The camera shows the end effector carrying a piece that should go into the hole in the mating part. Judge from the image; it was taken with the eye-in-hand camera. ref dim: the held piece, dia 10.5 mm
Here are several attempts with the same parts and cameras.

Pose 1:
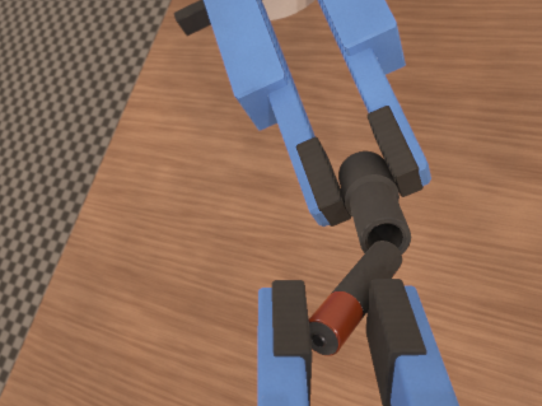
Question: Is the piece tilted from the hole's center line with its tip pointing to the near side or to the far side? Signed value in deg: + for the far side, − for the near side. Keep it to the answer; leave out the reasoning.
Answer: 13
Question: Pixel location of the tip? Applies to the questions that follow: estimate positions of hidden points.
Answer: [386, 255]
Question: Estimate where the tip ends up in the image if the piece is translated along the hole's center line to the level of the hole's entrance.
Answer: [383, 247]

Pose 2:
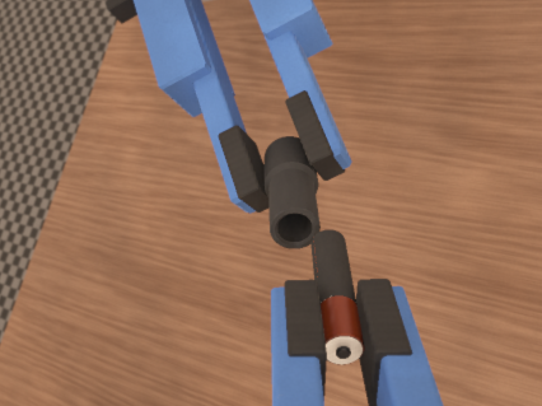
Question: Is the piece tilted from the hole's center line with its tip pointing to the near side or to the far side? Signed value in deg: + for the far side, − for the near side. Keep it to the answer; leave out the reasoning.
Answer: 0
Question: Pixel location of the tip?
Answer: [328, 242]
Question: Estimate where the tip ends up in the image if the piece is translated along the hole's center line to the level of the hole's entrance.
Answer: [326, 232]

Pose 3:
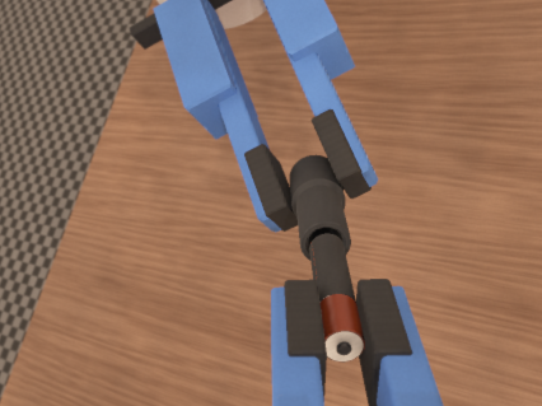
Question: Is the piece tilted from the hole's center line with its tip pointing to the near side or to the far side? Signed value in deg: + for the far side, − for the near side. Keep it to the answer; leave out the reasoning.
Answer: 0
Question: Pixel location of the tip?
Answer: [326, 247]
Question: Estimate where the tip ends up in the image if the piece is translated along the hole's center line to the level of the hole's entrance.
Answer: [325, 243]

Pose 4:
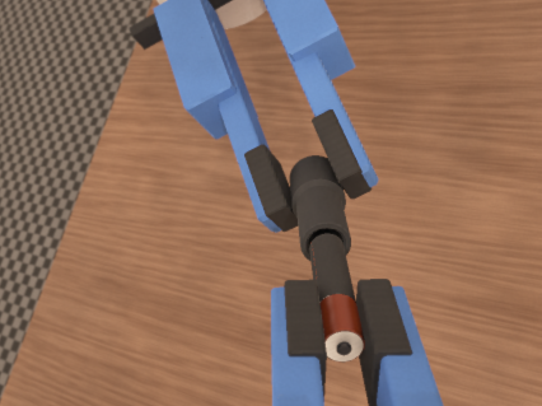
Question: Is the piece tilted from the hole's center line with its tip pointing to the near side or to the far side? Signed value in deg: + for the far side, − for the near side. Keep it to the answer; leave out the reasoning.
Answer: 0
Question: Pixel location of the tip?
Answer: [326, 247]
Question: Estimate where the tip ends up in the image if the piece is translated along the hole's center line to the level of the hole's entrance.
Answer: [325, 244]
